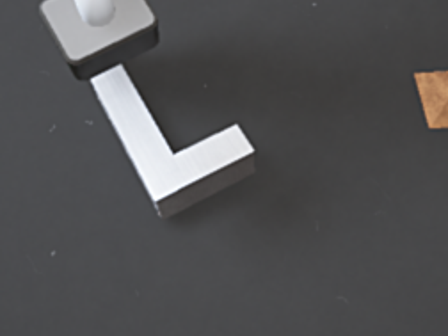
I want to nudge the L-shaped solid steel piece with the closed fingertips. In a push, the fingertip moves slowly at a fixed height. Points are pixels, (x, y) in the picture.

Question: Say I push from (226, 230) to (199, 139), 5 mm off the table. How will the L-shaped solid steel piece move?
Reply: It slides, and turns counterclockwise by about 20° (seen from above).
